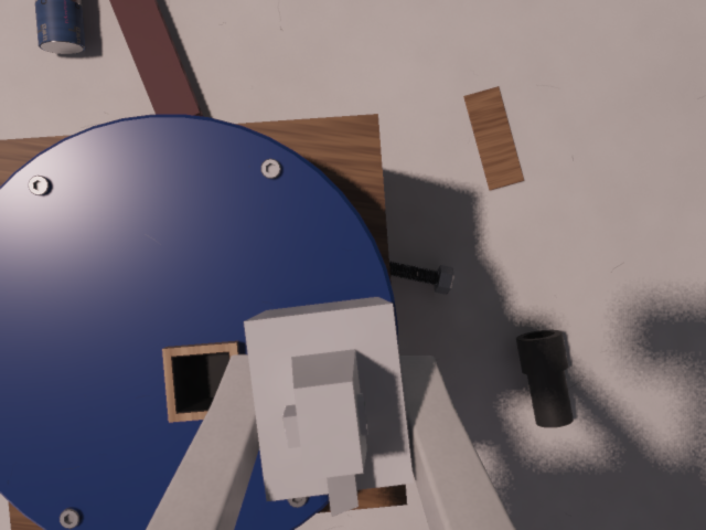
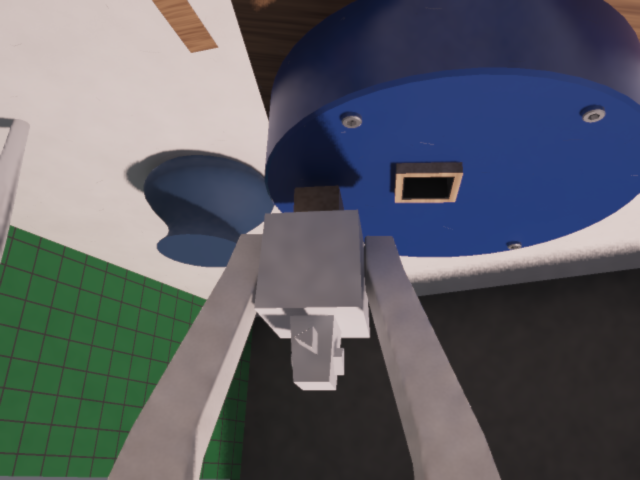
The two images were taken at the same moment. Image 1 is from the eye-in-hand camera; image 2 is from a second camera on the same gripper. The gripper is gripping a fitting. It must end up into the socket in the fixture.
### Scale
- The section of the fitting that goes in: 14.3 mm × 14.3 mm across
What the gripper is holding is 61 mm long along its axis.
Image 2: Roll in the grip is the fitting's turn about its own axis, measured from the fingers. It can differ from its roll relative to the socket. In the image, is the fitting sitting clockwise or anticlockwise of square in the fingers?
anticlockwise

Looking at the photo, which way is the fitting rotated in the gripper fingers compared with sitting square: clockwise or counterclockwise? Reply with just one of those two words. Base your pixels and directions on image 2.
counterclockwise

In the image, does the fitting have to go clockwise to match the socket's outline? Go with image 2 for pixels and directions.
Yes.

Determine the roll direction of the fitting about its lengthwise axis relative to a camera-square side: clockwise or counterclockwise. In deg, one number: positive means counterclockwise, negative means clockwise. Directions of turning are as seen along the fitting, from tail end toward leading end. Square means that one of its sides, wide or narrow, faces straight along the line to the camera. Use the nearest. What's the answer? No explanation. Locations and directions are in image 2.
9

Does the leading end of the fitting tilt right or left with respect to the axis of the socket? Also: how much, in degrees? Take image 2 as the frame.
1° left

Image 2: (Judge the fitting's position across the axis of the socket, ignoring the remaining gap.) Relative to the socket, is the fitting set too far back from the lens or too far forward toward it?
Too far back from the lens, 3 mm.

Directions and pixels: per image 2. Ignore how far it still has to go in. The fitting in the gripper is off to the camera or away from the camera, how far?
Away from the camera, 3 mm.

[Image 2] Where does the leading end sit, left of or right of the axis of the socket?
left

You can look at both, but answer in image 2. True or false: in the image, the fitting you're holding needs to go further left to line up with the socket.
False

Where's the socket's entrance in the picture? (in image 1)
[202, 382]

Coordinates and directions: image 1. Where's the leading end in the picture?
[330, 360]

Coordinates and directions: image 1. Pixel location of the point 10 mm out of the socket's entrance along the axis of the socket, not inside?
[194, 391]

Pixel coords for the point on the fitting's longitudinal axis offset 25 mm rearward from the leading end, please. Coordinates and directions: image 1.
[329, 382]

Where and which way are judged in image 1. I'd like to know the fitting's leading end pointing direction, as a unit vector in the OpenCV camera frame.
[-0.02, -0.03, 1.00]

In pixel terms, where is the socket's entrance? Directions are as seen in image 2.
[427, 188]

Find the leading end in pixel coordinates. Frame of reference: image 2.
[319, 196]

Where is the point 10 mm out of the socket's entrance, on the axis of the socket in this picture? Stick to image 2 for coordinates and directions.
[428, 217]

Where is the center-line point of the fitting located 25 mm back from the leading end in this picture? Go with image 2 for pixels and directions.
[318, 268]

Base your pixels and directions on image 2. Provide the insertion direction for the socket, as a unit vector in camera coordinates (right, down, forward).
[0.04, -0.92, 0.38]

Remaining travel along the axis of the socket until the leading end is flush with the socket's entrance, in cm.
0.1 cm

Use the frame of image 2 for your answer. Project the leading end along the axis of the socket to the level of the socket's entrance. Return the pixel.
[319, 194]

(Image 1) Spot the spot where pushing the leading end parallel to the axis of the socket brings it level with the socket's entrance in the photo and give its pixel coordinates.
[330, 360]

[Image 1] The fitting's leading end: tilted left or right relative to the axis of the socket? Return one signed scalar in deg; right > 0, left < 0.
1
